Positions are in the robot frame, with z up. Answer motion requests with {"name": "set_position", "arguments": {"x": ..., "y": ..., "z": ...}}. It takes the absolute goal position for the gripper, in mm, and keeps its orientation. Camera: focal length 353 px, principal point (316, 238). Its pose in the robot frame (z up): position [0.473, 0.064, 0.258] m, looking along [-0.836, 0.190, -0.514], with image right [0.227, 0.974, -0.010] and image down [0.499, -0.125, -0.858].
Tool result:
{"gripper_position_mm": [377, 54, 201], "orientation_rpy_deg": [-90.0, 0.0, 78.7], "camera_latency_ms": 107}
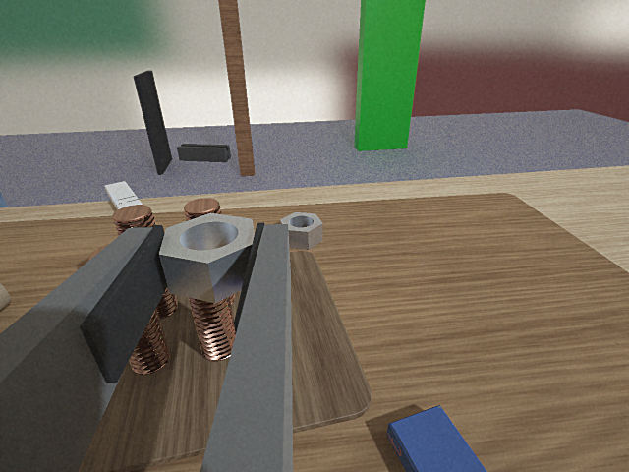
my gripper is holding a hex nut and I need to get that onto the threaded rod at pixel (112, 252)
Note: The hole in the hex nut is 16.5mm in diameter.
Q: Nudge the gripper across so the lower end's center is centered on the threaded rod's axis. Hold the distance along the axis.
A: {"name": "set_position", "arguments": {"x": 353, "y": 18, "z": 201}}

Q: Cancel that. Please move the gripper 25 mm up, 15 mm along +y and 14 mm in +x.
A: {"name": "set_position", "arguments": {"x": 391, "y": 69, "z": 226}}
